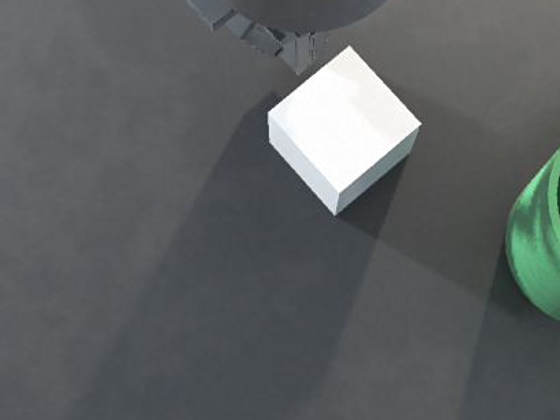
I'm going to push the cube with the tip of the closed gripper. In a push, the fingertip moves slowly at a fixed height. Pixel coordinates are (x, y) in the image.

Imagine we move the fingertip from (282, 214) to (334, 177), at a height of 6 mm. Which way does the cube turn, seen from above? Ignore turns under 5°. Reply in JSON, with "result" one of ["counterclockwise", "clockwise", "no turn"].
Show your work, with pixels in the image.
In the image, it goes mostly right.
The center of mass is at (342, 133). Projected to the push's height, it's at (340, 143).
The push's line passes below the center of mass.
Pushing right, below the center of mass, turns it counterclockwise.
Answer: {"result": "counterclockwise"}
